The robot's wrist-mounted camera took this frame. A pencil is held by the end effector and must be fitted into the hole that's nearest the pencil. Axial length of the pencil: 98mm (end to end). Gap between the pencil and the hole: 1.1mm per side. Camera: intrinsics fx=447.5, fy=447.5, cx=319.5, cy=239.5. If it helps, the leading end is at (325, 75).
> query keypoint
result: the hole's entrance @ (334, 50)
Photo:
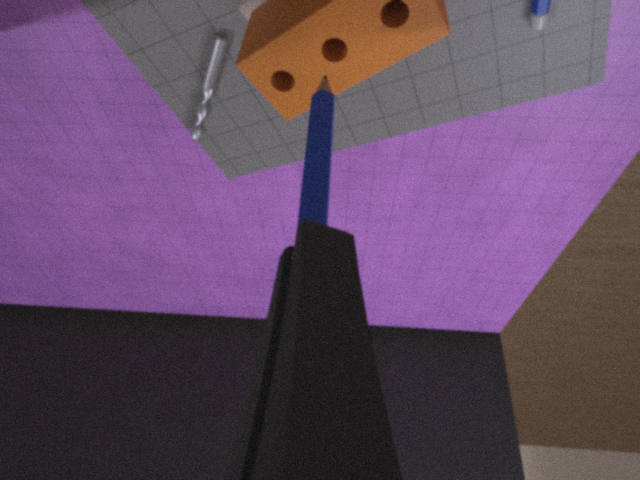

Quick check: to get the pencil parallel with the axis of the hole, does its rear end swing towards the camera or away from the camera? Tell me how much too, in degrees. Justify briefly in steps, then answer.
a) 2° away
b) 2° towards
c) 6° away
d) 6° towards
If it were straight, the pencil would be seen about 35° from end-on
It's seen about 33° from end-on
Its rear end leans 35 - 33 = 2° towards the camera, so its leading end points away from the camera
=> a
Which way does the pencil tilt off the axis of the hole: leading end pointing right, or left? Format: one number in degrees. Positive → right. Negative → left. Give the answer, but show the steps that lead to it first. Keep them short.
Leading end at (325, 75)
50 mm back along its center line: (318, 157)
If it were straight, that would be at (316, 160)
The difference has a component of 1.9 px right
At about 2.83 px/mm, that's 1.9 / 2.83 = 0.7 mm
Its rear end leans asin(0.7 / 50) = 1° that way, so its leading end points left
=> -1
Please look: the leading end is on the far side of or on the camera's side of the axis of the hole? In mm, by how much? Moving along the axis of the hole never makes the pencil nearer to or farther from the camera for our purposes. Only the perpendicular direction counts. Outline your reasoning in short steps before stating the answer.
Leading end at (325, 75), hole at (334, 50)
Gap along the axis ≈ 26.1 mm
Pushed straight in, it lands at (328, 41)
Its miss has a component of 8.6 px towards the camera
Scale that way ≈ 2.04 px/mm
Offset = 8.6 / 2.04 = 4.2 mm
=> 4.2 mm to the camera's side
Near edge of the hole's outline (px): (335, 37)
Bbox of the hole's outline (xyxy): [321, 37, 347, 62]
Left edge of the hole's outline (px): (321, 48)
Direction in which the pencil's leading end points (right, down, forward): [0.05, -0.80, 0.60]
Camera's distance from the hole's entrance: 22.4 cm
